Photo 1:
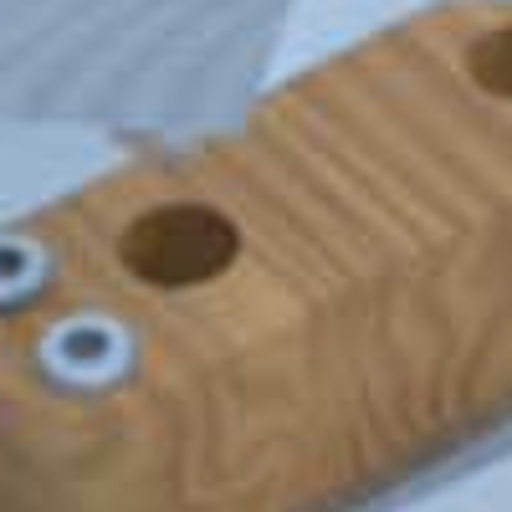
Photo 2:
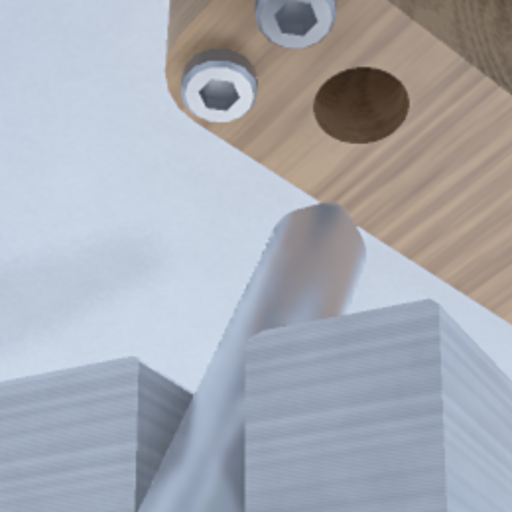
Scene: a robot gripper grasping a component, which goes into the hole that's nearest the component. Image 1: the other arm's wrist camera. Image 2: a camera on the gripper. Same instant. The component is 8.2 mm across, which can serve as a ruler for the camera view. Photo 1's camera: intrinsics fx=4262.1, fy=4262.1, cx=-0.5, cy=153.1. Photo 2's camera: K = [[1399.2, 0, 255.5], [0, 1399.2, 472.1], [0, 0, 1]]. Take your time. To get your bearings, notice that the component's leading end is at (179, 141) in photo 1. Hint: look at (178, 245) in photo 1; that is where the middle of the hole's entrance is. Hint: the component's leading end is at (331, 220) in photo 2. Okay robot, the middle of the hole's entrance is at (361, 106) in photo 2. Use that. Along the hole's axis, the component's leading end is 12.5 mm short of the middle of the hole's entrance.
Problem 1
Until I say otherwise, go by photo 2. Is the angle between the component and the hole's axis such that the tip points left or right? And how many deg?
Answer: right, 13°

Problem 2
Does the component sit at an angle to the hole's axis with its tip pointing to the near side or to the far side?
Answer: far side

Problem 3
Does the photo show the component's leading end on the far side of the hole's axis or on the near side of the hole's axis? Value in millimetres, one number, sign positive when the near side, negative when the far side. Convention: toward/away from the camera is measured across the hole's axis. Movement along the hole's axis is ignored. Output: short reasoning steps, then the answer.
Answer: Photo 2: tip at (331, 220), hole at (361, 106)
Photo 1: tip at (179, 141), hole at (178, 245)
Let g be the gap along the axis, d the offset away from photo 2's camera, and s the offset to the right in photo 2
s ≈ -3.1 mm
In photo 2 it looks 9.1 mm out along the axis: 0.63 g + 0.77 d + 0.01 s = 9.1
In photo 1 it looks 6.8 mm out along the axis: 0.73 g - 0.17 d + 0.66 s = 6.8
Solving: g = 12.5 mm, d = 1.6 mm
So: -1.6
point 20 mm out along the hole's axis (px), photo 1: (155, 22)
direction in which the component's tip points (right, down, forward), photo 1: [0.37, 0.56, 0.74]
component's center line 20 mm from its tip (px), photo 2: (272, 358)
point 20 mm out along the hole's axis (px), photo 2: (370, 269)
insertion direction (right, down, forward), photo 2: [0.01, -0.81, 0.59]
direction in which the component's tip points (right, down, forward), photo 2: [0.26, -0.64, 0.72]
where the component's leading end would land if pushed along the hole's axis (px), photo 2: (327, 123)
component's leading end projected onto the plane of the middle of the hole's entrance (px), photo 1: (193, 278)
